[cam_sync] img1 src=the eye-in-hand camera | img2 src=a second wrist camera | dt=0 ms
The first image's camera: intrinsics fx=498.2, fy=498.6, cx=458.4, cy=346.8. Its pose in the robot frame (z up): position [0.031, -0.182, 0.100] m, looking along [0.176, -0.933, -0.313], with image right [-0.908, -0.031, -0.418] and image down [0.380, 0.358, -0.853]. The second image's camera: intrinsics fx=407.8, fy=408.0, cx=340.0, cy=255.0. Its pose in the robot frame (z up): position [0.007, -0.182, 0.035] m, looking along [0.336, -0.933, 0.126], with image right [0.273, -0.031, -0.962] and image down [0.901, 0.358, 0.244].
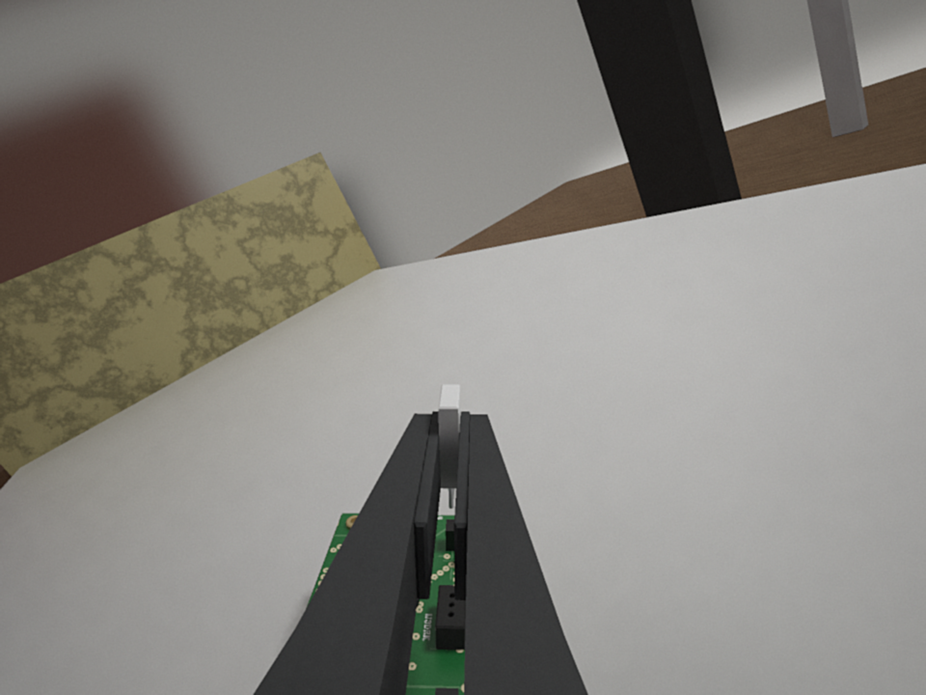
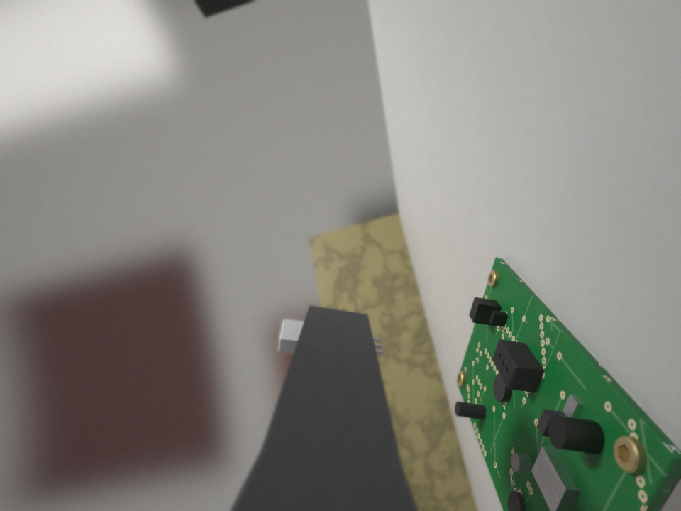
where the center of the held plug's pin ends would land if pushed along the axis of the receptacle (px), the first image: (452, 609)
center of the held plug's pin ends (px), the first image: (451, 498)
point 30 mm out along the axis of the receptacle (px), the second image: (380, 344)
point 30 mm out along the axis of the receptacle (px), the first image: (450, 494)
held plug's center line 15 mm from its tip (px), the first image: (450, 436)
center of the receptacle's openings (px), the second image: (502, 362)
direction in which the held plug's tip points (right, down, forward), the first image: [0.01, 0.91, 0.41]
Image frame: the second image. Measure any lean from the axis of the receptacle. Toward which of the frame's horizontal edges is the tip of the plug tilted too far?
Toward the top edge
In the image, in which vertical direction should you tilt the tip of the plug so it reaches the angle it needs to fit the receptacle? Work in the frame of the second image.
Down
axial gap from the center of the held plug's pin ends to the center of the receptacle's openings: 30 mm
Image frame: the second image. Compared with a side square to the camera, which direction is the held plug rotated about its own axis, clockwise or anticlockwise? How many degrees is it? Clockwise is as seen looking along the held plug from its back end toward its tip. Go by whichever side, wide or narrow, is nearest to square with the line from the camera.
33 deg clockwise
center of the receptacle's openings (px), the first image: (451, 604)
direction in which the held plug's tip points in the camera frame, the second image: [0.99, 0.13, 0.07]
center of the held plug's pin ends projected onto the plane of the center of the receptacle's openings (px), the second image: (504, 364)
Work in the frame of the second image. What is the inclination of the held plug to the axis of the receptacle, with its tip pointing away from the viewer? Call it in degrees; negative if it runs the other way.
2
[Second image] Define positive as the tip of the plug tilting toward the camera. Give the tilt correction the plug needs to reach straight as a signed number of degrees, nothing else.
2
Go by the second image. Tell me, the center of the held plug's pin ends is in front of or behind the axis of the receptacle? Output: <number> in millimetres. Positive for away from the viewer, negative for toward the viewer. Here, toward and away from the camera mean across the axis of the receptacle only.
-1
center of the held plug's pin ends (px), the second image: (381, 346)
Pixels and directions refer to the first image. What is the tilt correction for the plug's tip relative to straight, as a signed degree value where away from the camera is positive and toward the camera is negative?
-3°
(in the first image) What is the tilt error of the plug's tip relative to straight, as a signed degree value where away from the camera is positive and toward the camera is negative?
+3°
